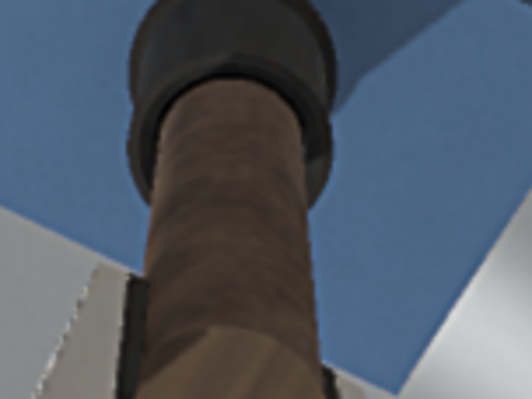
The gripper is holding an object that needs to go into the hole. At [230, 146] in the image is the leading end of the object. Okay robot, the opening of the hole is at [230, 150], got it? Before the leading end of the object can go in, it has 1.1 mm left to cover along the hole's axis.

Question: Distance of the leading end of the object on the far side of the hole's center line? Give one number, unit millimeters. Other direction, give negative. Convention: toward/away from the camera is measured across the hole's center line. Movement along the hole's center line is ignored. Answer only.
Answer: -1.0
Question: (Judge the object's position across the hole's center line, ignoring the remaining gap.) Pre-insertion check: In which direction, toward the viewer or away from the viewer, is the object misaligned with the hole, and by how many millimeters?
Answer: Toward the viewer, 1.0 mm
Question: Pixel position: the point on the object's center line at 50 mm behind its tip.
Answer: [226, 346]
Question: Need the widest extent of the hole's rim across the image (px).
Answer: 158 px
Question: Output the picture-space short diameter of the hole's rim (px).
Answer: 145 px
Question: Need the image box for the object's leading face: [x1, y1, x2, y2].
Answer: [160, 80, 301, 210]
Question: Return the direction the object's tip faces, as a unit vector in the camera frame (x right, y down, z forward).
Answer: [0.02, -0.32, 0.95]
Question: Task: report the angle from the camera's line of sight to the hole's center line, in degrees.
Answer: 22°
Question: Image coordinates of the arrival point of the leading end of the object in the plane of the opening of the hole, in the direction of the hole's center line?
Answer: [231, 143]
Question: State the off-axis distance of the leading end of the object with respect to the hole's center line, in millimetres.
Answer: 1.0 mm
